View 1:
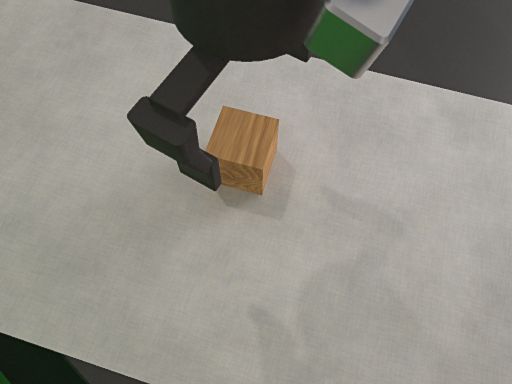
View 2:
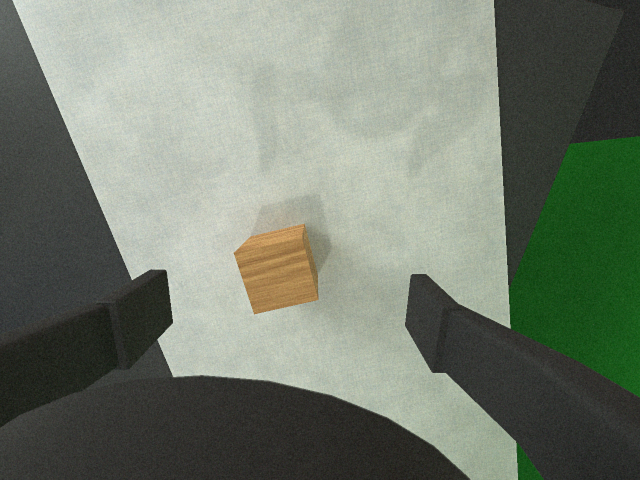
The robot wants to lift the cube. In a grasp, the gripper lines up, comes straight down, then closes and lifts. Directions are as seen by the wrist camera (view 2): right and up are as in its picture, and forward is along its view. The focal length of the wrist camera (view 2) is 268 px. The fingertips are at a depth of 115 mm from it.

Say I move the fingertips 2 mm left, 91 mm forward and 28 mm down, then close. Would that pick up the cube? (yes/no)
no

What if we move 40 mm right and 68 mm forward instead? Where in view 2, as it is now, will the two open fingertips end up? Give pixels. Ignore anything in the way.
(284, 275) and (432, 278)

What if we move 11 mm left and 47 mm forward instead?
(195, 280) and (363, 283)

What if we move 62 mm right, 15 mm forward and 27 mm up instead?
(316, 234) and (524, 238)

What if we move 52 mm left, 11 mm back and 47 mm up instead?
(19, 181) and (283, 187)
